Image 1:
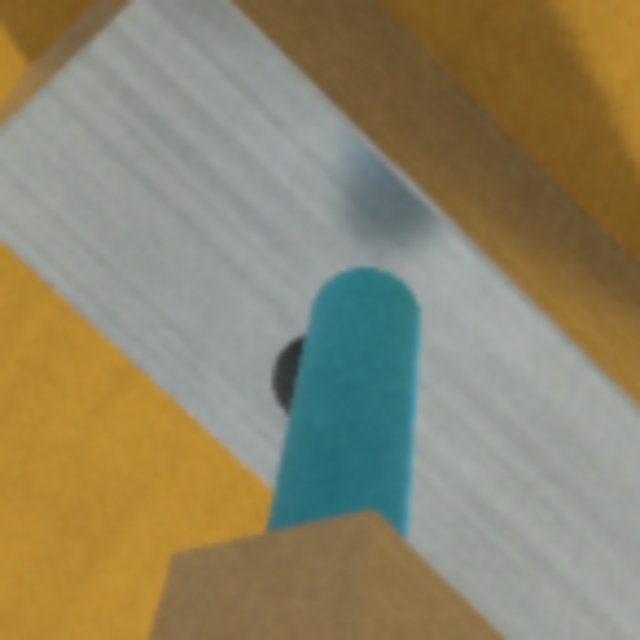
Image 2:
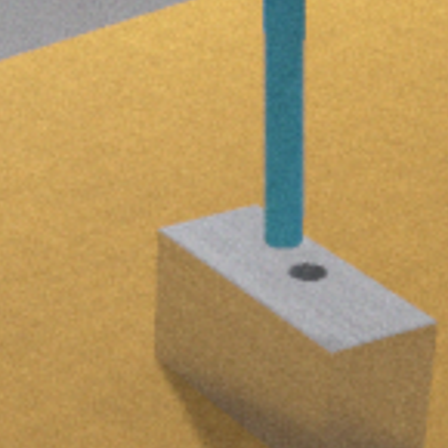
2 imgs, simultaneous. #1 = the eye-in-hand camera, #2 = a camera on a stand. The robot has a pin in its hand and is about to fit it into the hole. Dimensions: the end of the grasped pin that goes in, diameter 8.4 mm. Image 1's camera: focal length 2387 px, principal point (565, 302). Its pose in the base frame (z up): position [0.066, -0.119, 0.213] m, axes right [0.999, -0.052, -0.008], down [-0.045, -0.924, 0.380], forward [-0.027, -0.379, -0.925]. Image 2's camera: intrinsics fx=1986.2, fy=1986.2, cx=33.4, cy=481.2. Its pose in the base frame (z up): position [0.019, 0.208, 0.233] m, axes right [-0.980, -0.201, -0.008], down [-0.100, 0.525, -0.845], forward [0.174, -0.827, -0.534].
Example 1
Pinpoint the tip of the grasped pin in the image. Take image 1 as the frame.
(365, 320)
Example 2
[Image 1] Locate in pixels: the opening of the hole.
(326, 381)
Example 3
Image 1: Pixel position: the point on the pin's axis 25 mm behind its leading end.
(349, 440)
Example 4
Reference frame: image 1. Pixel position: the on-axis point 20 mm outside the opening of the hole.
(299, 491)
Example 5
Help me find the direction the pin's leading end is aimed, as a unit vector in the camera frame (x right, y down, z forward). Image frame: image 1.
[-0.04, -0.31, 0.95]
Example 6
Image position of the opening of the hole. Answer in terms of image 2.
(308, 272)
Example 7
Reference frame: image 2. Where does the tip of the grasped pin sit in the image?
(283, 239)
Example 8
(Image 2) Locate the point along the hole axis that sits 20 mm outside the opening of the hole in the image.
(313, 189)
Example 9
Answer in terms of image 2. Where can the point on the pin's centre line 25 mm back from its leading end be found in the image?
(284, 135)
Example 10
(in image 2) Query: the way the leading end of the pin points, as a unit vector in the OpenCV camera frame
[0.07, 0.81, 0.58]
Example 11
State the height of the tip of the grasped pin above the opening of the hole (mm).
12.3
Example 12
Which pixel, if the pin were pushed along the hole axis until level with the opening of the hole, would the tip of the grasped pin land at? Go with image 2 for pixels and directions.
(280, 290)
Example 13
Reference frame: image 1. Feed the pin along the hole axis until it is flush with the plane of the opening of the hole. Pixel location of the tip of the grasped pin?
(378, 261)
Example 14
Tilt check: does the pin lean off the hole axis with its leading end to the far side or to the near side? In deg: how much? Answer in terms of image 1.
5° to the far side
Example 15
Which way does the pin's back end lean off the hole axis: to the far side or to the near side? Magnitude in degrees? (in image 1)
5° to the near side
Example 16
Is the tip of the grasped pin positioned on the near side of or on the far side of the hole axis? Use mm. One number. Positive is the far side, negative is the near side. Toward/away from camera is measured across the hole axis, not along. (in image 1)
-11.4
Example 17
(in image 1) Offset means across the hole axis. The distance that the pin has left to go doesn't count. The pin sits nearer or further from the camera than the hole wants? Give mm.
Nearer, 11.4 mm.
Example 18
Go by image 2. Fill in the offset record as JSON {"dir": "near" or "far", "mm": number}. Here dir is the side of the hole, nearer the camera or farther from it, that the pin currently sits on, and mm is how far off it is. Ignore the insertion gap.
{"dir": "near", "mm": 10.0}
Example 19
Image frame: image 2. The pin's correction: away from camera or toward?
Away from the camera.
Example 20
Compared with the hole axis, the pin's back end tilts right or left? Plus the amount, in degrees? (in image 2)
3° left
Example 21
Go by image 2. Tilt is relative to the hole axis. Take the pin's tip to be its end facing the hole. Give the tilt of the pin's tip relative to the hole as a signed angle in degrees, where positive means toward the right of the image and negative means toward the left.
+3°
